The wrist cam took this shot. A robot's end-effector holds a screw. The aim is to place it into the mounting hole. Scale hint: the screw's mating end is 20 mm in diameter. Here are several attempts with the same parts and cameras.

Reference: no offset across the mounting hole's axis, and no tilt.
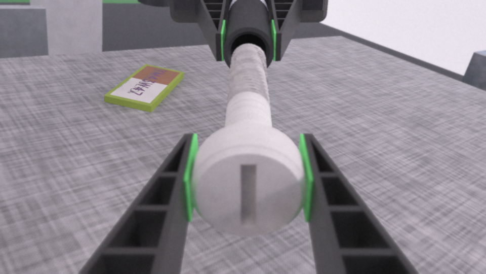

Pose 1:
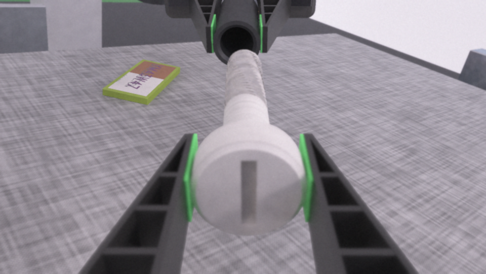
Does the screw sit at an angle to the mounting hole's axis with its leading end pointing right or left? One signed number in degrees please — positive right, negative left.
-1
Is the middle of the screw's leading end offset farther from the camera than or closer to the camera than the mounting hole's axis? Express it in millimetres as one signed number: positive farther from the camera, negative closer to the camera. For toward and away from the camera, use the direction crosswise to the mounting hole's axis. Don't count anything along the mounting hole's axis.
2
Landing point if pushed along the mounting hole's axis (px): (244, 47)
